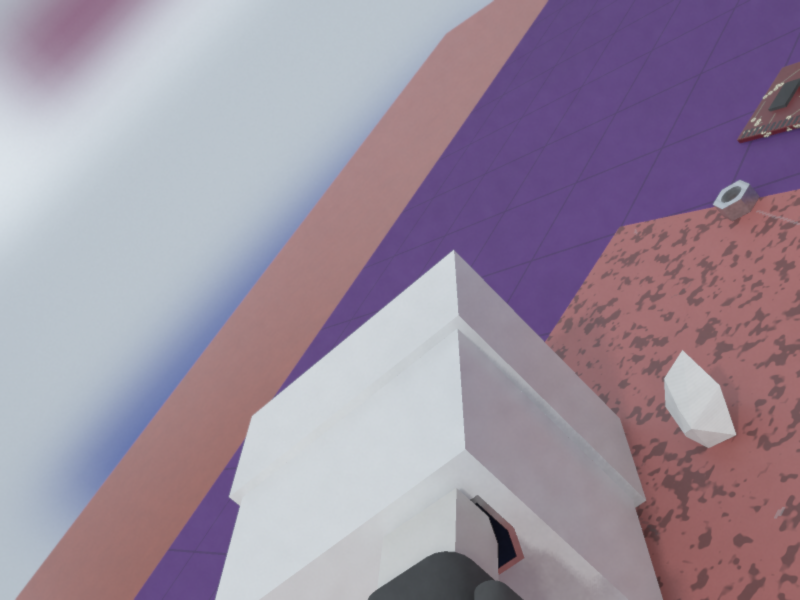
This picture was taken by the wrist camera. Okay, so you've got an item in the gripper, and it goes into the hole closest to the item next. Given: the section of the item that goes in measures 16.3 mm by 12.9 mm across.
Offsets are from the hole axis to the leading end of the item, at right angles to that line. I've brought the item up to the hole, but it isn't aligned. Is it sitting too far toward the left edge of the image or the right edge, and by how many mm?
The left edge, 3 mm
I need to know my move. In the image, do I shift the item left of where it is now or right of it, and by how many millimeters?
Right of it, 3 mm
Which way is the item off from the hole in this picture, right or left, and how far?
Left, 3 mm
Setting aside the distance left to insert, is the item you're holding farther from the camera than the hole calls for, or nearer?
Nearer
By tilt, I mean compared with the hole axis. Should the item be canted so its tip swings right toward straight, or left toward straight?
Left
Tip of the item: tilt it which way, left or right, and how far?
3° to the left
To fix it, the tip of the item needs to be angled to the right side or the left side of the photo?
It needs to be angled to the left side.
